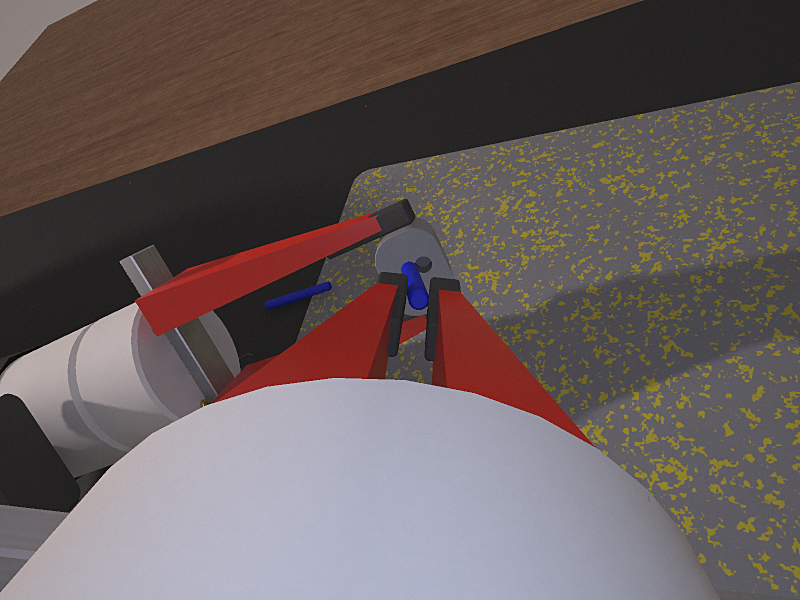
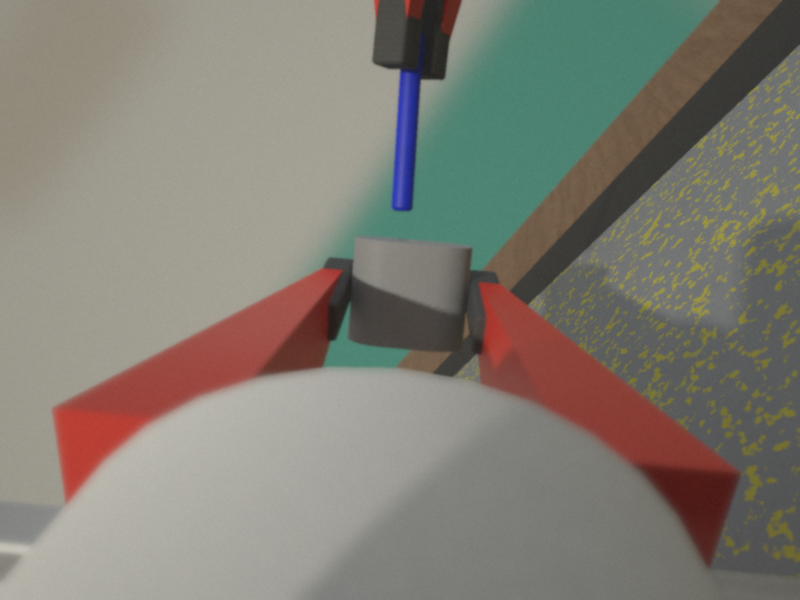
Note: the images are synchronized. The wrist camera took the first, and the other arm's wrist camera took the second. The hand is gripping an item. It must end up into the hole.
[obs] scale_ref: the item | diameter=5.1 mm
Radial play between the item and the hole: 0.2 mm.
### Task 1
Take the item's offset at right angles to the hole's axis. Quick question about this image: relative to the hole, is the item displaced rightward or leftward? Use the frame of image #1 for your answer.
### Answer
It's displaced leftward.
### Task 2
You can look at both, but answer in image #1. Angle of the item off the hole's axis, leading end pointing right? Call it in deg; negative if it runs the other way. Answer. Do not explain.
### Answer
-3
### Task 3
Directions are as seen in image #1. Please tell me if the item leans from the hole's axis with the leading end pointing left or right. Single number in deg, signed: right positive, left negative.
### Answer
-3
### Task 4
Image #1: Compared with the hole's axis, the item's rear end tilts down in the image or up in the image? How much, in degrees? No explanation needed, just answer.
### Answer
up, 3 degrees
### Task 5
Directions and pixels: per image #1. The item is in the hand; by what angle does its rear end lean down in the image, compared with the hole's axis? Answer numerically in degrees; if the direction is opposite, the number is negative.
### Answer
-3
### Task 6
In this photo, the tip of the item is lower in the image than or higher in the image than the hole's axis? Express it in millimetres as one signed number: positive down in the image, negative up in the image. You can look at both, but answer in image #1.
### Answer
-0.1
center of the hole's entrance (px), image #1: [423, 264]
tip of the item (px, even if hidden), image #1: [409, 269]
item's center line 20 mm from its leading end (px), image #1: [413, 282]
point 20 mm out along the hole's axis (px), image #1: [425, 280]
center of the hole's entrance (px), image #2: [408, 240]
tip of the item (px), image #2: [401, 210]
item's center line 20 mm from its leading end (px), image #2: [407, 124]
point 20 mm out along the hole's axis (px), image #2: [415, 156]
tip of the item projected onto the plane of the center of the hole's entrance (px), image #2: [399, 240]
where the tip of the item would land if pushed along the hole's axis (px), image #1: [409, 264]
